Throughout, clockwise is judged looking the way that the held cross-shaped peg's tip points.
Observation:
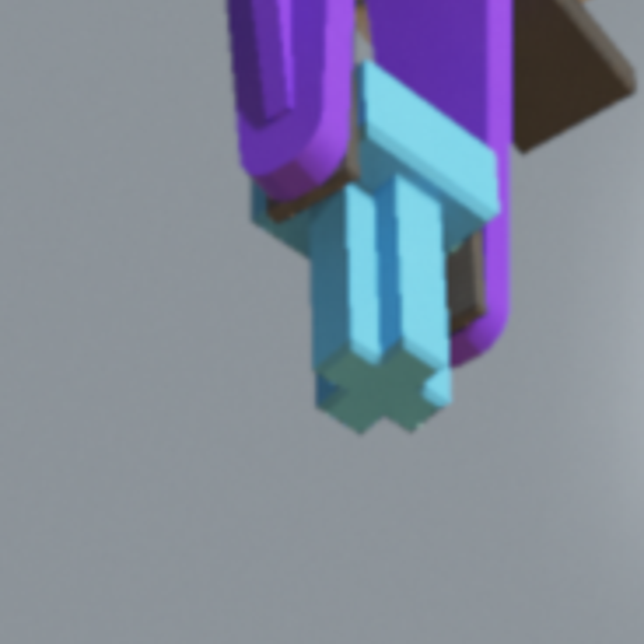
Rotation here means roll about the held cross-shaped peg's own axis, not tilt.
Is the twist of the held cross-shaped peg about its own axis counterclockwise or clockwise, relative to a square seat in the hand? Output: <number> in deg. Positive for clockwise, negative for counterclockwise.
12
